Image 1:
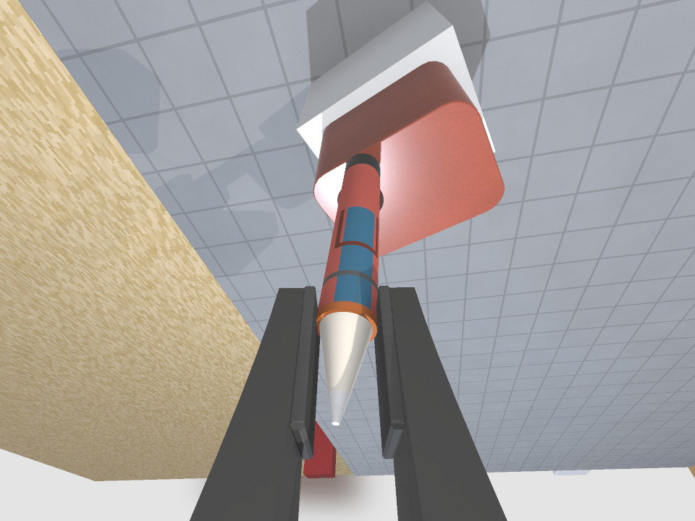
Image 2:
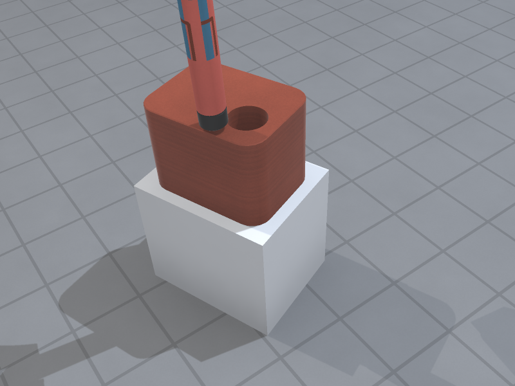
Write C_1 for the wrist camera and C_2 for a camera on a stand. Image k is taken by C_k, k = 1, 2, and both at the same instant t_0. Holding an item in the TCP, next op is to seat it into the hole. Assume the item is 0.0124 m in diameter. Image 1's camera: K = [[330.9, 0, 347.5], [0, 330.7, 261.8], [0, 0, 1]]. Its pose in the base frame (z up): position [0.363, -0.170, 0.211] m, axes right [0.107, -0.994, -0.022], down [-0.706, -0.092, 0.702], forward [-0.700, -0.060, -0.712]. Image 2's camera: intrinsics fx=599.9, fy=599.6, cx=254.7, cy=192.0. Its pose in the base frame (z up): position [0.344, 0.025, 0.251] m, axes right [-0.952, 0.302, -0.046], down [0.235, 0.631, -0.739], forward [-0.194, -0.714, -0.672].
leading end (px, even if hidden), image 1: (362, 168)
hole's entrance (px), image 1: (360, 201)
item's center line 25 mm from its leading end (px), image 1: (358, 206)
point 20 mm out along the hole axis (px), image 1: (360, 233)
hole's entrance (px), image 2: (247, 117)
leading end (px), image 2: (213, 122)
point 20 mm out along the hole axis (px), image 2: (244, 77)
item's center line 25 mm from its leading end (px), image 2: (206, 73)
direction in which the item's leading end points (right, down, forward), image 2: [0.07, 0.68, 0.73]
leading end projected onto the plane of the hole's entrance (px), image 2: (214, 126)
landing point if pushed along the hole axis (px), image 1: (362, 166)
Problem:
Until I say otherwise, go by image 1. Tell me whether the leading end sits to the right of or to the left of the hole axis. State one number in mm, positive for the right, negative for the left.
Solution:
1.1
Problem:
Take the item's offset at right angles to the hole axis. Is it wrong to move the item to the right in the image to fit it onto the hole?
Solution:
Yes
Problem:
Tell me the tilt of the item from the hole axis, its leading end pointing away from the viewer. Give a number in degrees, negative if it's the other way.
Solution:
3.1
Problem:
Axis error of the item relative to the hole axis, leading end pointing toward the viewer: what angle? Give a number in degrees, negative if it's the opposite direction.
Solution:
-3.1
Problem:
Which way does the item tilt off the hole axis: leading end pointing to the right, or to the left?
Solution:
right
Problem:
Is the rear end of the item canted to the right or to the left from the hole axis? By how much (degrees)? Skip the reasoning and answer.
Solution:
3.3 deg left
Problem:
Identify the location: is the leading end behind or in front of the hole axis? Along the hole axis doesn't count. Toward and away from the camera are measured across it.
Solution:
in front
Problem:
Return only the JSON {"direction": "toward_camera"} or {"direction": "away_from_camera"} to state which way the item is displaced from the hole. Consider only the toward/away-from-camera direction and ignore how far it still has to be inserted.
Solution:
{"direction": "toward_camera"}
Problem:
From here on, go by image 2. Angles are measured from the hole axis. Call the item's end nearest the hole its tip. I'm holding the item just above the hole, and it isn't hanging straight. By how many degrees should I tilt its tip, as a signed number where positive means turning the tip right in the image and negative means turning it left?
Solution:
-1.6°
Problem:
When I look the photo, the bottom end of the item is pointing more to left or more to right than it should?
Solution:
right
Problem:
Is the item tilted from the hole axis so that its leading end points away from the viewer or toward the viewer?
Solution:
away
